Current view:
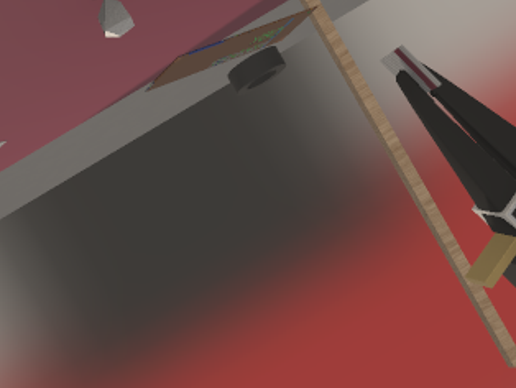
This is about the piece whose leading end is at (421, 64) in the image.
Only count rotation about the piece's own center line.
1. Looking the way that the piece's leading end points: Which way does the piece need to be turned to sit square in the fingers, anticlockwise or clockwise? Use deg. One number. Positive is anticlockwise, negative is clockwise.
-5.6
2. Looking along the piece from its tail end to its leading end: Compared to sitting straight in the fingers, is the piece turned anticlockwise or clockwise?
anticlockwise
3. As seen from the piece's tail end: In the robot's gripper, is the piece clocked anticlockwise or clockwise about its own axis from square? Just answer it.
anticlockwise
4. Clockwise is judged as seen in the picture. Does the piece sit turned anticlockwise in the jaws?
no
